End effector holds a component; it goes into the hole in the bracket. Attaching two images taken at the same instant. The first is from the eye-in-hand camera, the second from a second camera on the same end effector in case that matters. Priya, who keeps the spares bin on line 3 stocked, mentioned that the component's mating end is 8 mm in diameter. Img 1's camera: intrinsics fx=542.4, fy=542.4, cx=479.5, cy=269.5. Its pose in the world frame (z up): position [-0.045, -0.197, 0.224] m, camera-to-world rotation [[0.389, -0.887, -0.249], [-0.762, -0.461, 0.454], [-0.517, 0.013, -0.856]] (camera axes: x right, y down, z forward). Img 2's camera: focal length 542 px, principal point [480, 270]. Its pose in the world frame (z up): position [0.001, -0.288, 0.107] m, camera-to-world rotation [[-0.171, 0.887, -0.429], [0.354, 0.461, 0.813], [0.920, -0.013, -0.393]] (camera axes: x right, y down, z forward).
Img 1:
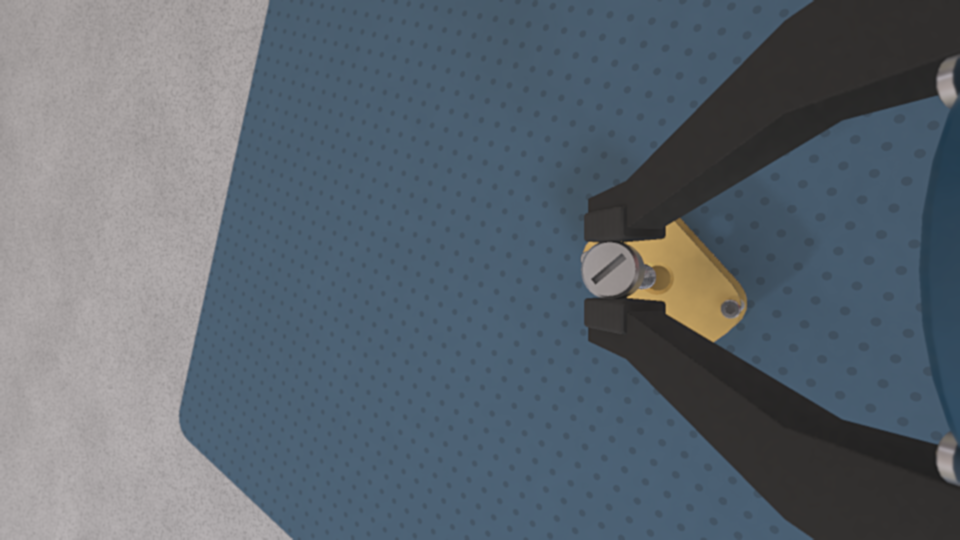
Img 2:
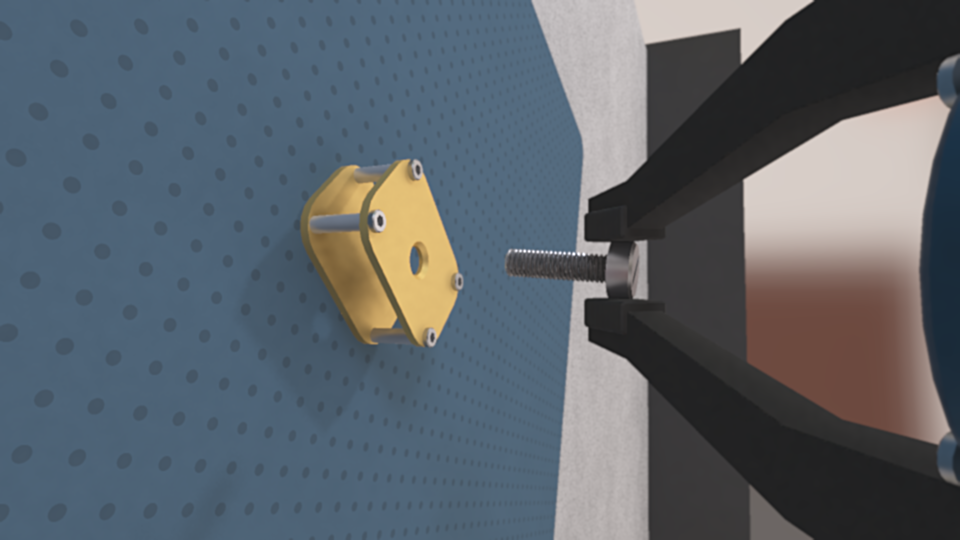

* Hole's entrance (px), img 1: [656, 278]
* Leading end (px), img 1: [643, 276]
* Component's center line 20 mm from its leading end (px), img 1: [625, 272]
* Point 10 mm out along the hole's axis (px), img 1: [649, 278]
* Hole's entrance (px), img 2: [419, 260]
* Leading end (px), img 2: [509, 262]
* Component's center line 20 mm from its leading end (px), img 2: [579, 267]
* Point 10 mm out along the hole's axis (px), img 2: [448, 259]
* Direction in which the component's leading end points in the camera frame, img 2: [-0.92, -0.07, 0.40]
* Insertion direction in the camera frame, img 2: [-0.92, 0.01, 0.39]
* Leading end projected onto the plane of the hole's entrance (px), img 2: [414, 264]
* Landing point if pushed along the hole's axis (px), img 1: [665, 274]
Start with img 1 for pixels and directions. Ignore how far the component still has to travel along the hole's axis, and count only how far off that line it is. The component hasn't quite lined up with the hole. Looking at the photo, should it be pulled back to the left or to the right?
It should be pulled back to the left.
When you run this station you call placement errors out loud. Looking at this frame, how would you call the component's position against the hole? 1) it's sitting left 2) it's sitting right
2
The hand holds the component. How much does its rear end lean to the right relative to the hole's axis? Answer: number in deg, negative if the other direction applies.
0
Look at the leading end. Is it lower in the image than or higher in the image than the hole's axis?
Higher
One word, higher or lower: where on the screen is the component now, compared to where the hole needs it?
higher
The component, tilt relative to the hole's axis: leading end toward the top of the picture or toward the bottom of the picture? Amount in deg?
5 deg down
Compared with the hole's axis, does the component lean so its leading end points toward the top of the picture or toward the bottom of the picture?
Down
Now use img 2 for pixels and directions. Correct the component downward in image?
No
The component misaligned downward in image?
Yes
